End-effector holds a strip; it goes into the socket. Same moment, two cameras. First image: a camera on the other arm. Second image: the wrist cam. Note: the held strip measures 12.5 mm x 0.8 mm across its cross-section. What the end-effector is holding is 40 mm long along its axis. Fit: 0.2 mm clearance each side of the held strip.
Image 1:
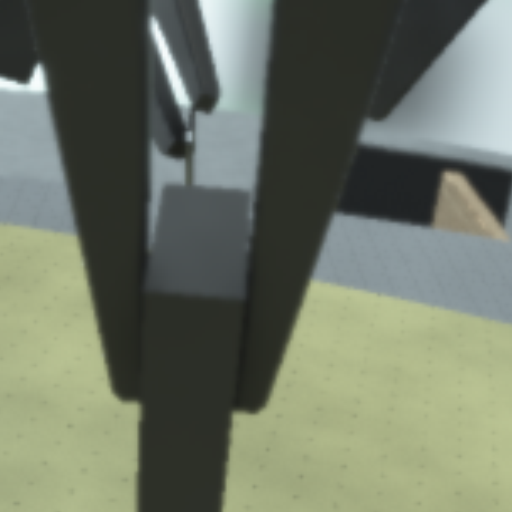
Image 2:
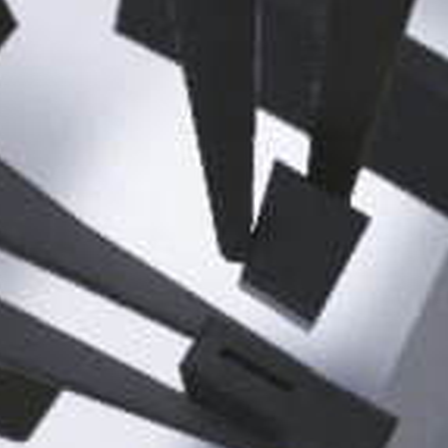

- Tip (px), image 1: [188, 181]
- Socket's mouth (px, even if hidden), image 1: [198, 262]
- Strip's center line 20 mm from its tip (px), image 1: [192, 135]
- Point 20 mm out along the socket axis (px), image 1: [208, 186]
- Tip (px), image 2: [274, 308]
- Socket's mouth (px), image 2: [256, 368]
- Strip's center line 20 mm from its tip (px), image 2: [295, 257]
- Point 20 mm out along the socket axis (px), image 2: [255, 328]
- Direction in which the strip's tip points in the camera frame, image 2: [-0.09, 0.24, 0.97]
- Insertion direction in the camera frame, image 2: [0.03, 0.26, 0.96]
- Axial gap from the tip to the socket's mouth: 24 mm
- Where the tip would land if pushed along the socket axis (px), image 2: [272, 358]
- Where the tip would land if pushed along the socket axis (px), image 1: [175, 269]
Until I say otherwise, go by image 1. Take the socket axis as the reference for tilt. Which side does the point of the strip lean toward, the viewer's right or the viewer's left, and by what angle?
The viewer's right, 2°
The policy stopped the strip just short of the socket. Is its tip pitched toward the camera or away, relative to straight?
Its tip is pitched toward the camera.
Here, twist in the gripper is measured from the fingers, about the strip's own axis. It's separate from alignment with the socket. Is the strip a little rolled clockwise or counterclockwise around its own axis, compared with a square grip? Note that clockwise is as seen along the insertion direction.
Clockwise
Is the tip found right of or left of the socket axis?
Left
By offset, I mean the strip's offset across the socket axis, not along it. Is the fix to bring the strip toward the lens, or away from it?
Toward the lens, 2 mm.
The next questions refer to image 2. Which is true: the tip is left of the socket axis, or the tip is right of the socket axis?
Right
